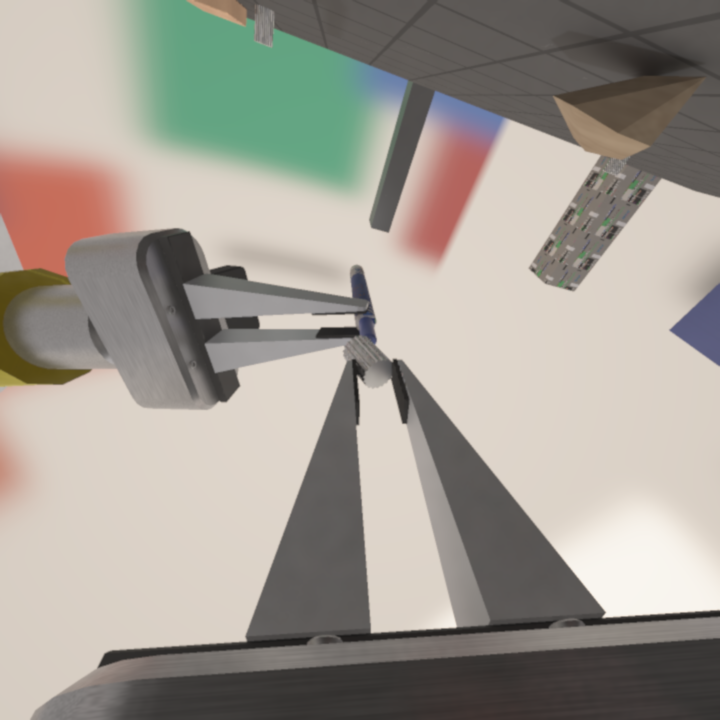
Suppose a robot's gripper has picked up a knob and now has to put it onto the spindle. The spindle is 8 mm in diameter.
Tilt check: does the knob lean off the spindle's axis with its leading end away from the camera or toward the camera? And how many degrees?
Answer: Toward, 9°
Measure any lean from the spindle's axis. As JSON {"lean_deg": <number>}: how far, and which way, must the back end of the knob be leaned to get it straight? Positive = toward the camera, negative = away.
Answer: {"lean_deg": 9}
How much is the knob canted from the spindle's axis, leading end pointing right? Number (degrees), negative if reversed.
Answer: -22
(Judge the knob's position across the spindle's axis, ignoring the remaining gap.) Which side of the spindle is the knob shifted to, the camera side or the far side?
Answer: The far side, 2 mm.
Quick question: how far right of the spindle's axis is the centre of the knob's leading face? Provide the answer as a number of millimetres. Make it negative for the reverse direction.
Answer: -6
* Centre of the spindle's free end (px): (369, 341)
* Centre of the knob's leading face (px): (357, 349)
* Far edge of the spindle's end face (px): (369, 346)
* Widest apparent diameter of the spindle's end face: 12 px
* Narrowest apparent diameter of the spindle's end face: 11 px
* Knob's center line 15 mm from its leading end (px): (371, 365)
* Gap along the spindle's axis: 3 mm
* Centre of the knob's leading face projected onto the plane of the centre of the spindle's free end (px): (356, 346)
